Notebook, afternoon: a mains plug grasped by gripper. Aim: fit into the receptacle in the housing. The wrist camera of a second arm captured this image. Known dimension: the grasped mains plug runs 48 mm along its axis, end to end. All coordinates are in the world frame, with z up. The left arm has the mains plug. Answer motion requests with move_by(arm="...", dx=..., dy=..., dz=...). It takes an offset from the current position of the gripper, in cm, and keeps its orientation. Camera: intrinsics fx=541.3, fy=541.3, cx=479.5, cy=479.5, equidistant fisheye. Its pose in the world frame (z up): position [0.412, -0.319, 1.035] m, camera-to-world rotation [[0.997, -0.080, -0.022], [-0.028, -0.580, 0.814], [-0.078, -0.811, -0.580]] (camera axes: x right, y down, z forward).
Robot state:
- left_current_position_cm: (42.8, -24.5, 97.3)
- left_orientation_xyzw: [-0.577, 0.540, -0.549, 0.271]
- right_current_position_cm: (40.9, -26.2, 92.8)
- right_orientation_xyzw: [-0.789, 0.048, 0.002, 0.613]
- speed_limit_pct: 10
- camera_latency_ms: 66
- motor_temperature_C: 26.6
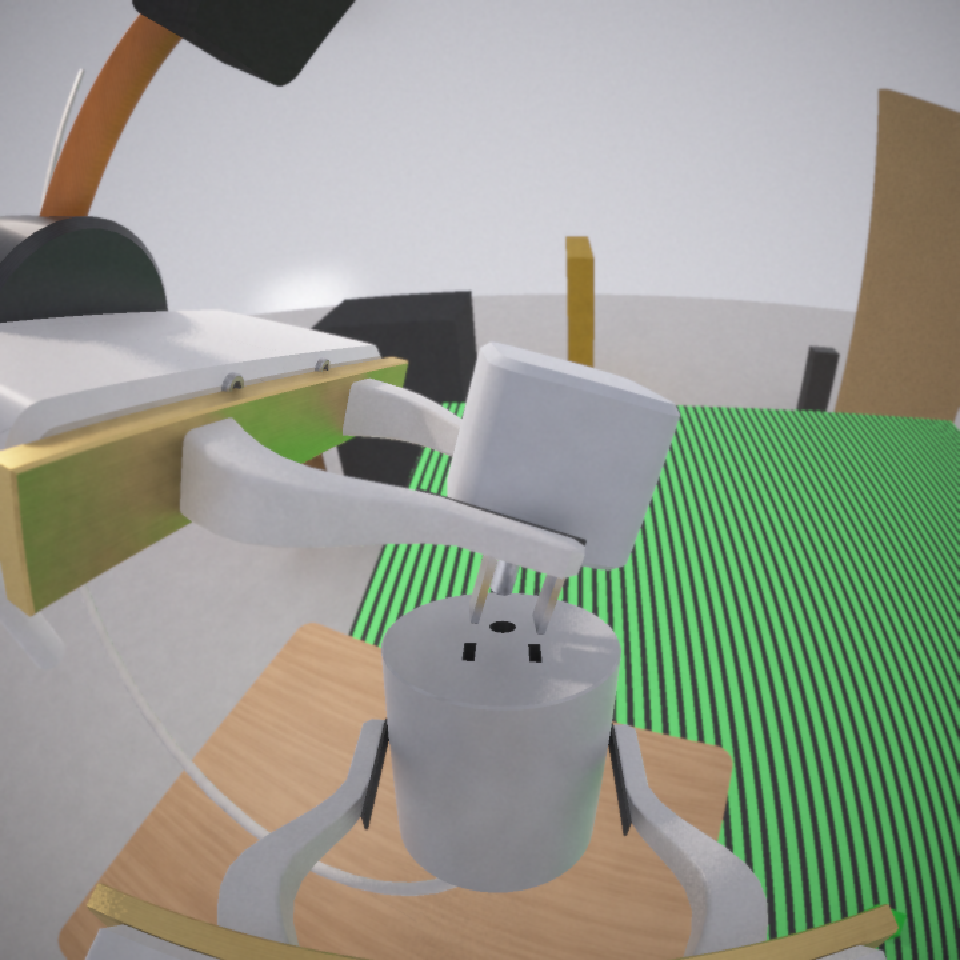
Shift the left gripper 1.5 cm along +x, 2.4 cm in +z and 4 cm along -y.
move_by(arm="left", dx=1.5, dy=-4.0, dz=2.4)
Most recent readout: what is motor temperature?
26.6 C
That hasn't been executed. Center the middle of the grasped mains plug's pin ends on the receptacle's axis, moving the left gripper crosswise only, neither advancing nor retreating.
move_by(arm="left", dx=0.0, dy=0.0, dz=0.0)
